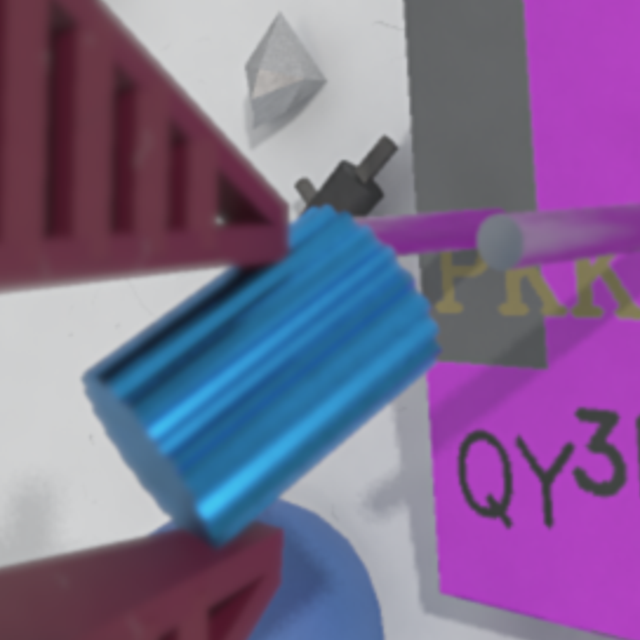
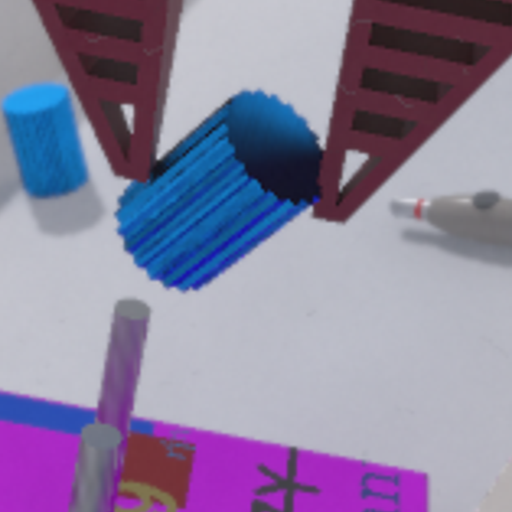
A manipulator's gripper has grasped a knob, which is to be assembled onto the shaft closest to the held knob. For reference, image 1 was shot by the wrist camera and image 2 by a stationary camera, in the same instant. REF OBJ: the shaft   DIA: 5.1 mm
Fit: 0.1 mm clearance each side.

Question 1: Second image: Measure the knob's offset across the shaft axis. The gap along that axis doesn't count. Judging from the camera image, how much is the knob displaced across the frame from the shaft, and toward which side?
2.8 mm toward the right
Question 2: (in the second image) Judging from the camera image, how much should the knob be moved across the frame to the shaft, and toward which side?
2.8 mm toward the left
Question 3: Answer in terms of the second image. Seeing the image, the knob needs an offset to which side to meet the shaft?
The left
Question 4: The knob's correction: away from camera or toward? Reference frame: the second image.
Away from the camera.
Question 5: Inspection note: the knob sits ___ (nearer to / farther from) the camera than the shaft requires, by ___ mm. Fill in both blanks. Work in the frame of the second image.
Nearer to, 3.4 mm
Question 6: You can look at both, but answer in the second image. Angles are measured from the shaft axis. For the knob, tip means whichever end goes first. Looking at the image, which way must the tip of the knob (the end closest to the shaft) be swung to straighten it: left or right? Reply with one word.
right
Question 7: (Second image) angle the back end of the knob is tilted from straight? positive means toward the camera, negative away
+18°
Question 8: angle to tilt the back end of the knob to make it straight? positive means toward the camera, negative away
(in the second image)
-18°
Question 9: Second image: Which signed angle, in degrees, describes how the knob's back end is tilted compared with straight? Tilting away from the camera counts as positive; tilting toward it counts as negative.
-18°
